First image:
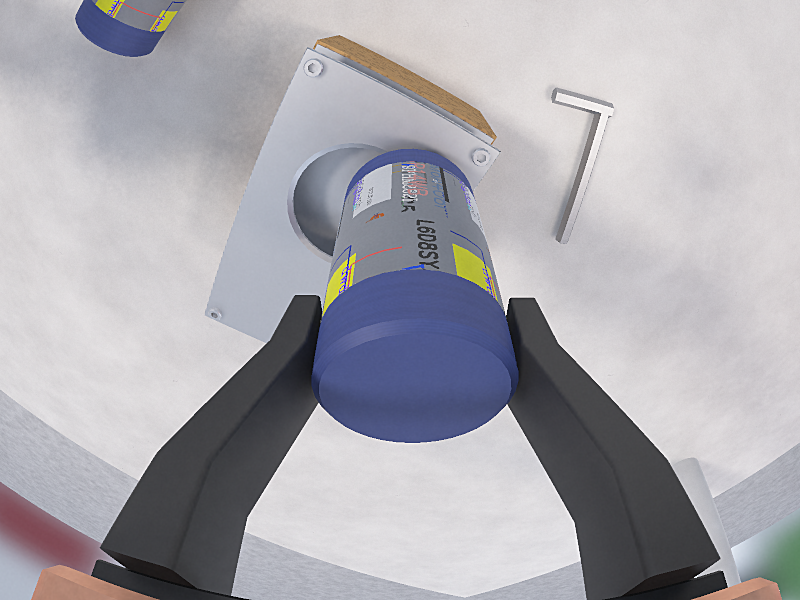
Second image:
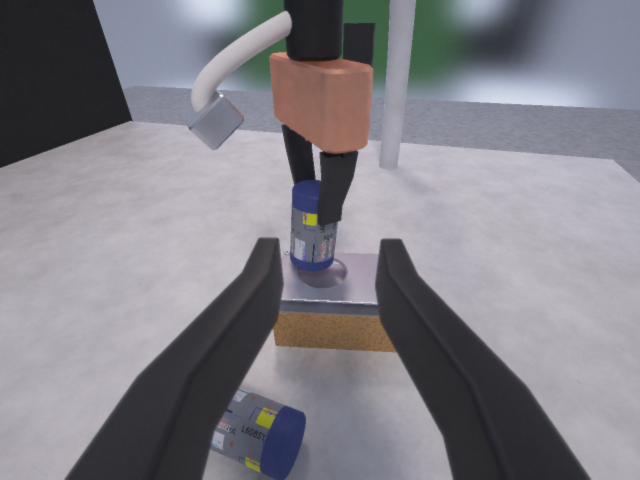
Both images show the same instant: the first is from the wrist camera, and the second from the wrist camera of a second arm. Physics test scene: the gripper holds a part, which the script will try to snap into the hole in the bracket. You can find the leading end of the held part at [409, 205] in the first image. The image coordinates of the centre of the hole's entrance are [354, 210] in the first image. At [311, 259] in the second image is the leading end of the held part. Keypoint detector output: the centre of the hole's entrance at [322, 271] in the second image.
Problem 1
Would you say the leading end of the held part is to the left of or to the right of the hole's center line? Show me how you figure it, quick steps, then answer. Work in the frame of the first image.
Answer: Leading end at [409, 205], hole at [354, 210]
Gap along the axis ≈ 2.7 mm
Pushed straight in, it lands at [409, 202]
Its miss has a component of 52.7 px to the right
Scale that way ≈ 2.63 px/mm
Offset = 52.7 / 2.63 = 20.0 mm
=> right
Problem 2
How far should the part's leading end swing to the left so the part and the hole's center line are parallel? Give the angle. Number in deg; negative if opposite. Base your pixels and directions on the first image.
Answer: -3
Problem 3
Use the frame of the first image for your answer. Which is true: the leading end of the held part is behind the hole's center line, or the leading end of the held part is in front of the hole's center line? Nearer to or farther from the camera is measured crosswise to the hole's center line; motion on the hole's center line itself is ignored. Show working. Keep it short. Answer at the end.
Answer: The first image: leading end at [409, 205], hole at [354, 210]
The second image: leading end at [311, 259], hole at [322, 271]
Let g be the gap along the axis, d the offset away from the first image's camera, and s the offset to the right in the first image
s ≈ 20.1 mm
In the first image it looks -7.4 mm out along the axis: 0.44 g + 0.89 d - 0.12 s = -7.4
In the second image it looks 13.4 mm out along the axis: 0.76 g + 0.17 d + 0.63 s = 13.4
Solving: g = 2.5 mm, d = -6.8 mm
=> in front
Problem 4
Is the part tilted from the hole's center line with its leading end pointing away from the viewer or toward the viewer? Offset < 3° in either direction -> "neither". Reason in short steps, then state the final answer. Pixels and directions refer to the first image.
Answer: Leading end at [409, 205]
50 mm back along its center line: [412, 296]
If it were straight, that would be at [406, 281]
The difference has a component of 15.2 px away from the viewer
At about 2.95 px/mm, that's 15.2 / 2.95 = 5.2 mm
Its rear end leans asin(5.2 / 50) = 6° that way, so its leading end points toward the viewer
=> toward
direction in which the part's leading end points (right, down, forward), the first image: [0.00, -0.68, 0.73]
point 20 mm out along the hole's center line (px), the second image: [322, 256]
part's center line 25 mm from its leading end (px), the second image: [313, 240]
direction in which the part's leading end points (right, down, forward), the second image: [-0.07, 0.86, 0.51]
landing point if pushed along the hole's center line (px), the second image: [311, 261]
